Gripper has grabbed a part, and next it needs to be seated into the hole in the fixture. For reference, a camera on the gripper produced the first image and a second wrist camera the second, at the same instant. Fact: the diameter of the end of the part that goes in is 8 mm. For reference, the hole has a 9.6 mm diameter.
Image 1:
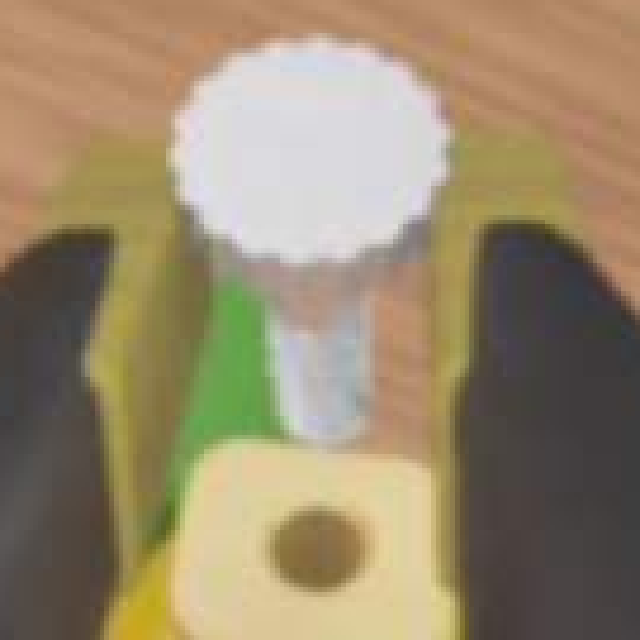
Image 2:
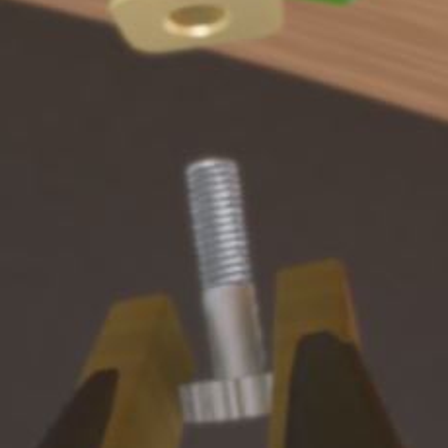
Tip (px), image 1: (322, 408)
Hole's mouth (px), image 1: (318, 543)
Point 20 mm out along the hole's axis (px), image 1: (321, 445)
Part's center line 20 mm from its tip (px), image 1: (316, 285)
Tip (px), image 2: (211, 167)
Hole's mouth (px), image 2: (197, 20)
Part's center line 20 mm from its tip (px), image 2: (228, 293)
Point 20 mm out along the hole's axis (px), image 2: (206, 135)
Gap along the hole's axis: 25 mm
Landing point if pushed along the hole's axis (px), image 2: (199, 23)
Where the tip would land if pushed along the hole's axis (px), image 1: (318, 534)

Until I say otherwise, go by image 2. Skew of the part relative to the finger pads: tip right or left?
Right

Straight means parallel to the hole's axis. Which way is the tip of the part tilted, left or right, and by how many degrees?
Left, 2 degrees

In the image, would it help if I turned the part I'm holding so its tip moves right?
Yes

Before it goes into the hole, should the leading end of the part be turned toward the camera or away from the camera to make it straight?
toward

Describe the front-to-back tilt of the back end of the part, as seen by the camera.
Leaning toward the camera

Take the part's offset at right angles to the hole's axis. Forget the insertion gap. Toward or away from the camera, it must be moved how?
Toward the camera

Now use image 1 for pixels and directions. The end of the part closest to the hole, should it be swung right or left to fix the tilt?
It should be swung left.

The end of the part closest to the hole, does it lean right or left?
It leans right.
